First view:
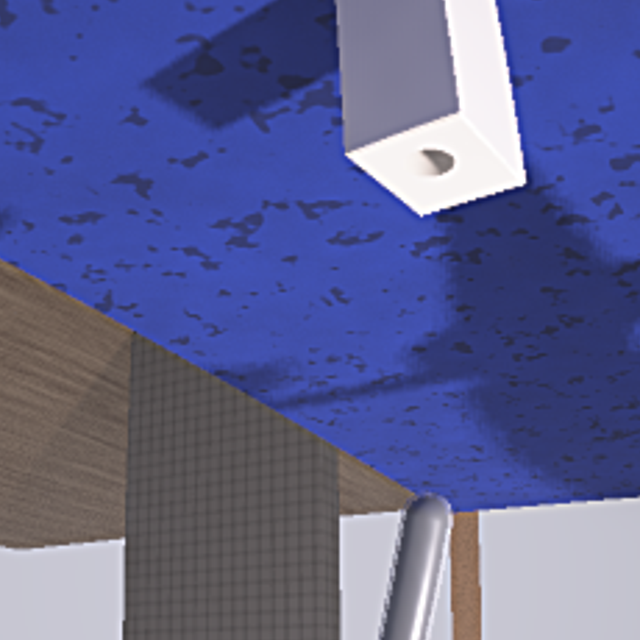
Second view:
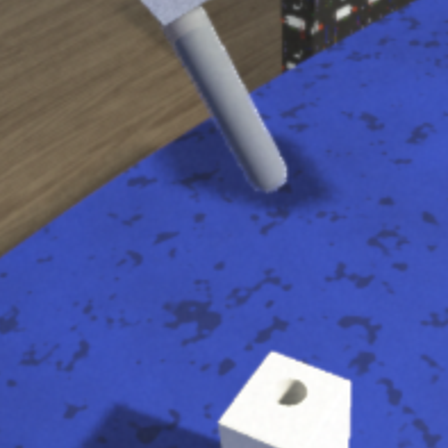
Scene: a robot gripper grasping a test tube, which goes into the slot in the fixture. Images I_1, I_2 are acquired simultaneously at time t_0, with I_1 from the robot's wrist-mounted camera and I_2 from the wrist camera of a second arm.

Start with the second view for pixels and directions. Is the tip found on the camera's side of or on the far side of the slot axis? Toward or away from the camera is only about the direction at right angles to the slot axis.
Far side

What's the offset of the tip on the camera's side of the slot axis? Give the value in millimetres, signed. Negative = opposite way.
-3.0

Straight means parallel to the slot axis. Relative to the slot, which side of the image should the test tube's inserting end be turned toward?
Left

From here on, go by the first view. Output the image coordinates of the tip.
[431, 492]

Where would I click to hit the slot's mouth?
[429, 163]

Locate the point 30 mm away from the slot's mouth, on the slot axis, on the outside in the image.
[441, 304]

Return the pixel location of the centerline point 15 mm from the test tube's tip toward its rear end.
[415, 579]

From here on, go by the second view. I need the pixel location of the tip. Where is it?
[274, 187]

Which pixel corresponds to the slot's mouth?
[289, 392]

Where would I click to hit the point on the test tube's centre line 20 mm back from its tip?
[234, 114]

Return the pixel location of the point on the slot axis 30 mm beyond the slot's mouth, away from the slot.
[285, 310]

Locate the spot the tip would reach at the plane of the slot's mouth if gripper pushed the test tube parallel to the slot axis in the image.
[283, 383]

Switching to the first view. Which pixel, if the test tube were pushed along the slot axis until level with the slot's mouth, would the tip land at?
[411, 163]

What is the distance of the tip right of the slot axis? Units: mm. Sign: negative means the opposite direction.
-3.4

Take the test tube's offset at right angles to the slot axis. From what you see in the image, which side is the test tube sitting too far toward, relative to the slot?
The left
